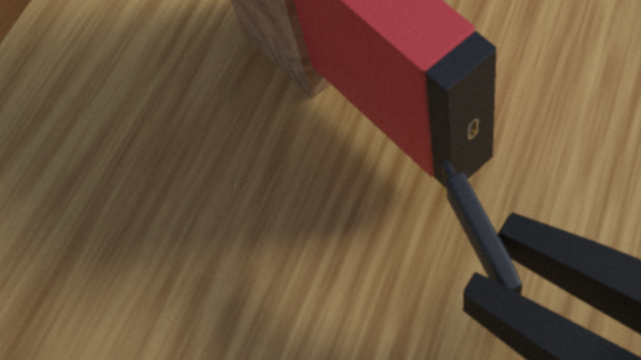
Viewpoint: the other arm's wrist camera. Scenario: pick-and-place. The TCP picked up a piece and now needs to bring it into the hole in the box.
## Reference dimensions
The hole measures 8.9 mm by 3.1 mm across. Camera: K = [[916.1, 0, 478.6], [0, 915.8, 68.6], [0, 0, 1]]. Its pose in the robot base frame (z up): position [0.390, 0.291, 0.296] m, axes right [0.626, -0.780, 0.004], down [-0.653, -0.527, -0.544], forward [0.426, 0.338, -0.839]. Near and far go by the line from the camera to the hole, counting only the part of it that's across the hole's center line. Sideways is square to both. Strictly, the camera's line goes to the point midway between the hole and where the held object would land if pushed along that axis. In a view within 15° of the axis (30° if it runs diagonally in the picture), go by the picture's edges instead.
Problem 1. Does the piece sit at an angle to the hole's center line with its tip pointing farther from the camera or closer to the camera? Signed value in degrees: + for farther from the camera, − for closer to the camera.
7.5

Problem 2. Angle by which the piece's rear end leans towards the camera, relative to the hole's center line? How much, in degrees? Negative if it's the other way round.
7.5

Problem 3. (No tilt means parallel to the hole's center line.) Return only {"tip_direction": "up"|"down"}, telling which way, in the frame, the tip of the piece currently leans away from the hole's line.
{"tip_direction": "up"}

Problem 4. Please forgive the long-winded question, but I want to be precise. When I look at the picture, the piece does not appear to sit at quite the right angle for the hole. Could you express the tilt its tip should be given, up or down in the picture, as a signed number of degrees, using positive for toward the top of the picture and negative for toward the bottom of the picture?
-17.3°

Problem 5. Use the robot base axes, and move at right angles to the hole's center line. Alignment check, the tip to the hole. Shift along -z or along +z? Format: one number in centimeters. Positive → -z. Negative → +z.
-0.07

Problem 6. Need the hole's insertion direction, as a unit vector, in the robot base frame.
[0.11, 0.99, 0.00]

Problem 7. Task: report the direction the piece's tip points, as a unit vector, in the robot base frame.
[0.42, 0.91, -0.02]

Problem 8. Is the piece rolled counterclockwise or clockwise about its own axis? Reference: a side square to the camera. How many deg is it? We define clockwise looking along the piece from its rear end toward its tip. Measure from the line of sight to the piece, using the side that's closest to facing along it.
11.5° clockwise

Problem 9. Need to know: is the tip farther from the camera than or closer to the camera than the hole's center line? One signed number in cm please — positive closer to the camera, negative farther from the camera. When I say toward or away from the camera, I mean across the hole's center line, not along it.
0.43

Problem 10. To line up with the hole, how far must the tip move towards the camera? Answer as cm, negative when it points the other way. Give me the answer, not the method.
-0.43

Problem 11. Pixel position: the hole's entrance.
[473, 129]

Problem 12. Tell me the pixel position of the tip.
[444, 165]

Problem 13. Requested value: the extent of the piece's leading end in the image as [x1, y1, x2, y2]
[440, 158, 448, 172]

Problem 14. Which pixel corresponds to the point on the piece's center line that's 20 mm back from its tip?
[474, 221]

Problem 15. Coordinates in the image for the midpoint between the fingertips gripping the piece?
[485, 260]

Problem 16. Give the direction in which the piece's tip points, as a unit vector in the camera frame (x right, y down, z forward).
[-0.44, -0.74, 0.50]

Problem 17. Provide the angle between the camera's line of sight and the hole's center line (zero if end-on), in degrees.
69.7

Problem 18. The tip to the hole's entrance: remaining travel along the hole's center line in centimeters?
0.26 cm

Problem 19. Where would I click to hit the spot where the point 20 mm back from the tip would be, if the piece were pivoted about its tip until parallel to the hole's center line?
[492, 209]

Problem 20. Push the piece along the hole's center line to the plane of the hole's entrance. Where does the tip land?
[438, 160]
